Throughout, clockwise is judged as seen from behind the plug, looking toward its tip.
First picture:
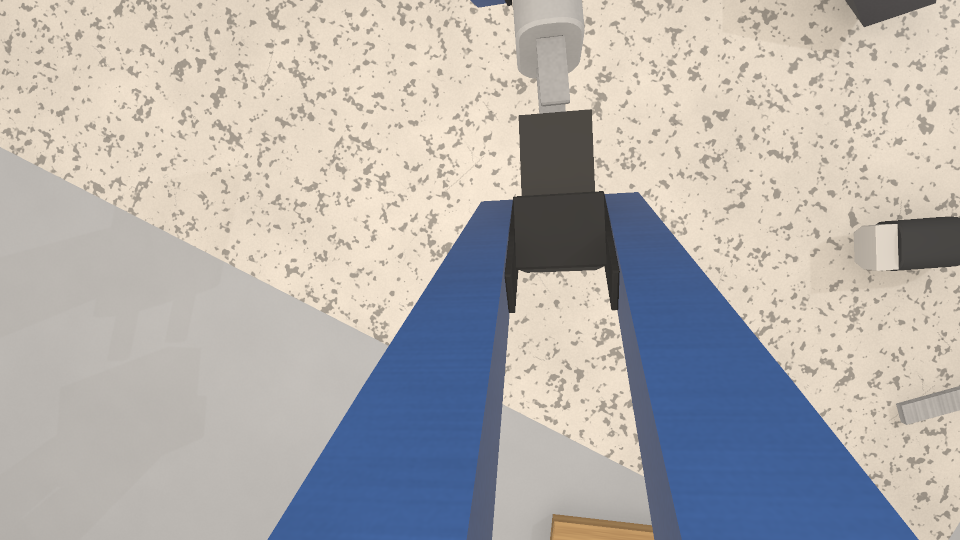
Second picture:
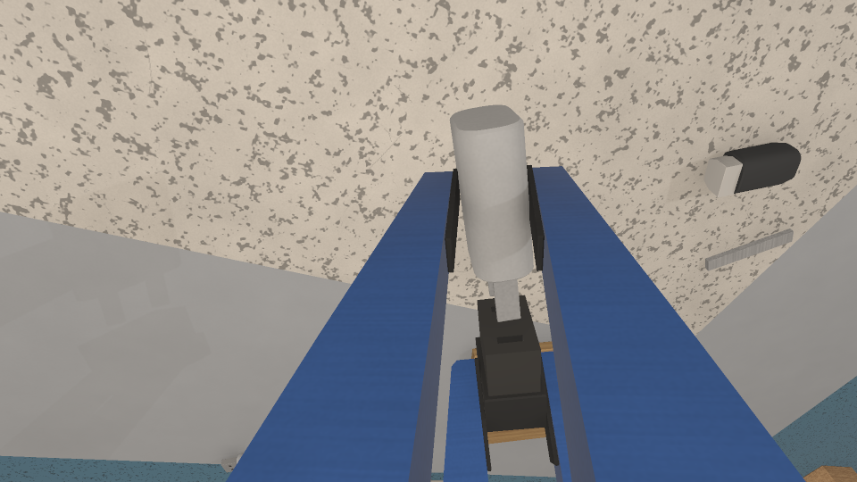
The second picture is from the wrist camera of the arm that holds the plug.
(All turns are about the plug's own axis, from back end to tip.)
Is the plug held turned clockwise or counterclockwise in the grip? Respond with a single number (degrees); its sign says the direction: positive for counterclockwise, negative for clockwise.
9
